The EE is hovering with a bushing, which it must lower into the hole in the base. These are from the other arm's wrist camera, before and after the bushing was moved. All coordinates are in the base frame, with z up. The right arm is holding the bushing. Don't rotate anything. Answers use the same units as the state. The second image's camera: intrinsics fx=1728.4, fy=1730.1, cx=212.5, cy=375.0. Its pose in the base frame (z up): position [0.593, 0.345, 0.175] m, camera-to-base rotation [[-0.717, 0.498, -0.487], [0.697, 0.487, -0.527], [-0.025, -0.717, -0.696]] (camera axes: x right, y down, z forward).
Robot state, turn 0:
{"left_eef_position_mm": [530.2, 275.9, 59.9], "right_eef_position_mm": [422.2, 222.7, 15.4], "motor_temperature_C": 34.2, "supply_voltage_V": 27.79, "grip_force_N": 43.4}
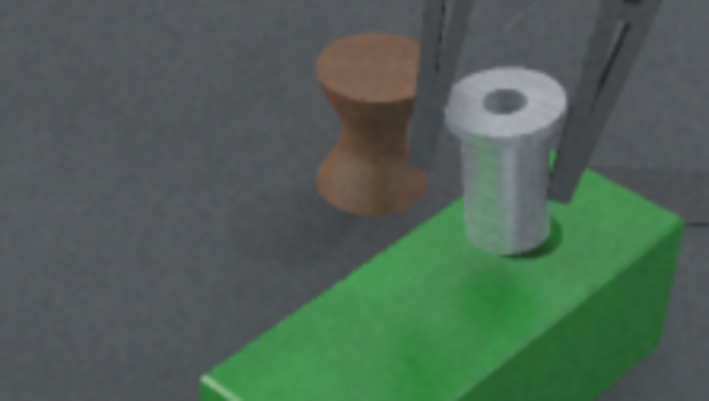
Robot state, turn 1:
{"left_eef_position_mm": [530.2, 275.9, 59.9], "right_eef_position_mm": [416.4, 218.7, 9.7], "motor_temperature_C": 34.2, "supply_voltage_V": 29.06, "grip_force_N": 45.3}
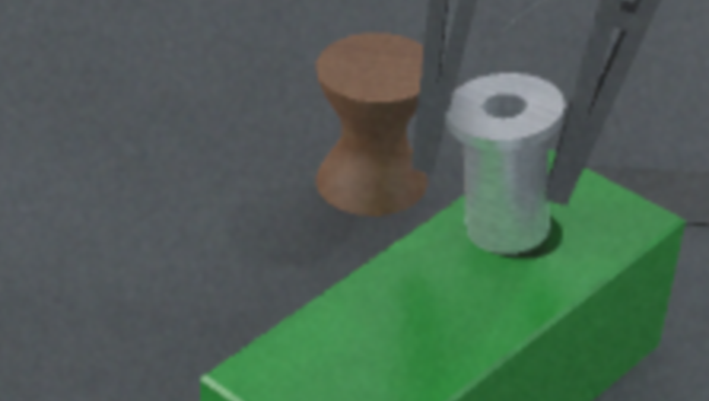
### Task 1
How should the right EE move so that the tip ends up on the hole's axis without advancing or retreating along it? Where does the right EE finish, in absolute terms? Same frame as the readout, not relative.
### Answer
[414.4, 219.5, 9.7]
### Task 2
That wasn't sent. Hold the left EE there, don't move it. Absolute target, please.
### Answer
[530.2, 275.9, 59.9]
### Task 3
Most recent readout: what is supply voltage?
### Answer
29.06 V
